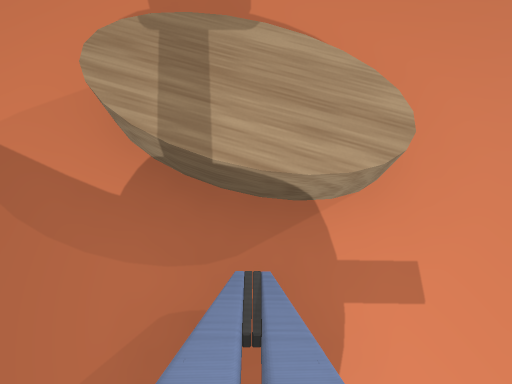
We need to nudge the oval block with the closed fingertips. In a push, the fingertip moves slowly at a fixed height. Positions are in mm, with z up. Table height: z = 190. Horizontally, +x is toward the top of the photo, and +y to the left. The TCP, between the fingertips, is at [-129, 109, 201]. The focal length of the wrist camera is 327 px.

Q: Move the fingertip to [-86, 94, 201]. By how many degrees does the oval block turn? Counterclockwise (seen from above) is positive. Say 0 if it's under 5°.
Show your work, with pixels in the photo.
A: The push goes from [252, 277] to [293, 152].
In the photo, it goes mostly up.
The center of mass is at [243, 107].
The push's line passes right of the center of mass.
Pushing up, right of the center of mass, turns it counterclockwise.
Answer: 13
